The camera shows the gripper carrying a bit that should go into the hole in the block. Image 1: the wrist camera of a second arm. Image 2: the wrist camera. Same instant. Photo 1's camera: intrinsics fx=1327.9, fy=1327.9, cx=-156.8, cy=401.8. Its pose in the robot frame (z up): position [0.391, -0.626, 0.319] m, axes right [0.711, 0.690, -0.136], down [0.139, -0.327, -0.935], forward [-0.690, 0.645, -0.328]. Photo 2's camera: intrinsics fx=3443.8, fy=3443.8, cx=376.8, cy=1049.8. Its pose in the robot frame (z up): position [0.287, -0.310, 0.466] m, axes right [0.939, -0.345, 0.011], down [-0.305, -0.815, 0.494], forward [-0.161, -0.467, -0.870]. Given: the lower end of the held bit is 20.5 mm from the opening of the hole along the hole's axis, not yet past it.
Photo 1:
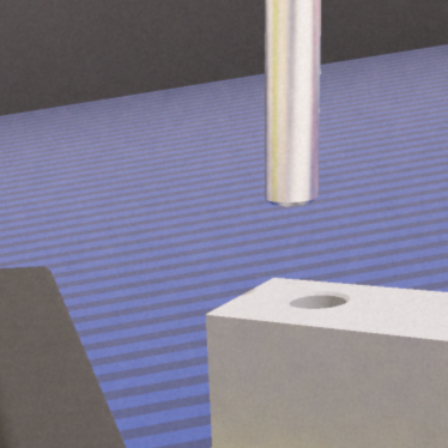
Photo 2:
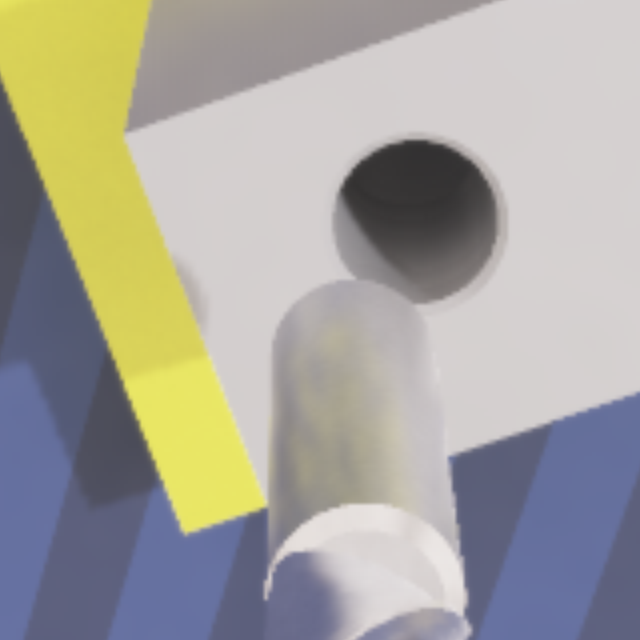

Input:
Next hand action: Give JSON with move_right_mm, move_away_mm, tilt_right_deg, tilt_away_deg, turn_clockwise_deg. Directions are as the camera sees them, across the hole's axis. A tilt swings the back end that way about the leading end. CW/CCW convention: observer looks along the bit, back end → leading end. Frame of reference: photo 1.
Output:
{"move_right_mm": 4.7, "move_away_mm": -1.5, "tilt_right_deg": -2, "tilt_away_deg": -1, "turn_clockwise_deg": 0}
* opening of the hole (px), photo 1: (317, 299)
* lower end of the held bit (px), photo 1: (291, 202)
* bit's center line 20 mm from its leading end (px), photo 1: (292, 102)
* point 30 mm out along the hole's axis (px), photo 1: (314, 155)
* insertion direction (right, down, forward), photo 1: [0.14, 0.93, 0.33]
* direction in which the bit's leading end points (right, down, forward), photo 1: [0.10, 0.94, 0.32]
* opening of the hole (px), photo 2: (415, 225)
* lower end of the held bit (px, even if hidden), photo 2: (352, 356)
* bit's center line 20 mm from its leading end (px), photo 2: (357, 454)
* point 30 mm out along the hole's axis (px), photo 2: (425, 368)
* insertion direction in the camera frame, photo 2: [-0.01, -0.49, 0.87]
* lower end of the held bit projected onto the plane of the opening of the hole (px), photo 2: (351, 260)
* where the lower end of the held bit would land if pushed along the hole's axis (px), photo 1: (293, 298)
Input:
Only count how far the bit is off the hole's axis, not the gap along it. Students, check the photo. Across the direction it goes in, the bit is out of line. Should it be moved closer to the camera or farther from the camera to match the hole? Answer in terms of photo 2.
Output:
Closer
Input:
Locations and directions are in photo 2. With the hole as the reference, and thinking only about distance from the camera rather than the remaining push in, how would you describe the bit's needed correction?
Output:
Closer to the camera
